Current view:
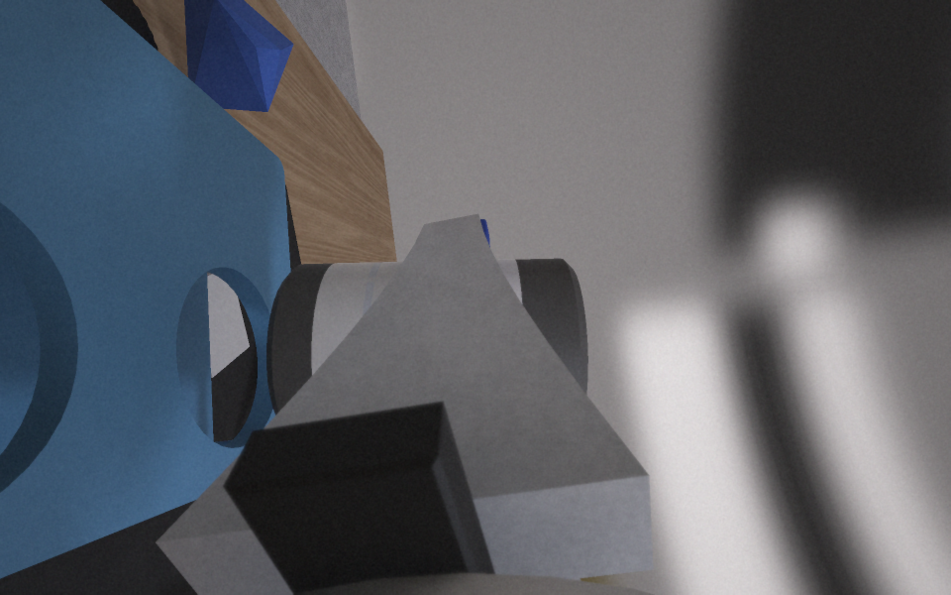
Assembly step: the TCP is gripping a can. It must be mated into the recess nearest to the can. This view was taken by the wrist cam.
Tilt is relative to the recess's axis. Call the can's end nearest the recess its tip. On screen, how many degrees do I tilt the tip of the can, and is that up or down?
6°, down

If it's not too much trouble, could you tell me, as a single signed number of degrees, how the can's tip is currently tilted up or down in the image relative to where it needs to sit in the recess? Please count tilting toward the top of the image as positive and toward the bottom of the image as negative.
+6°

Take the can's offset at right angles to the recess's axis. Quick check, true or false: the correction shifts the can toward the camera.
False

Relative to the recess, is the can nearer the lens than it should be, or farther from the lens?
Nearer

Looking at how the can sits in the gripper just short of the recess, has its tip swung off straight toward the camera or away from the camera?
Its tip has swung 5° toward the camera.

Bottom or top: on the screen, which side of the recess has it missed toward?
bottom

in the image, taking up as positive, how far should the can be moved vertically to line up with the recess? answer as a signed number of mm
+1.0 mm
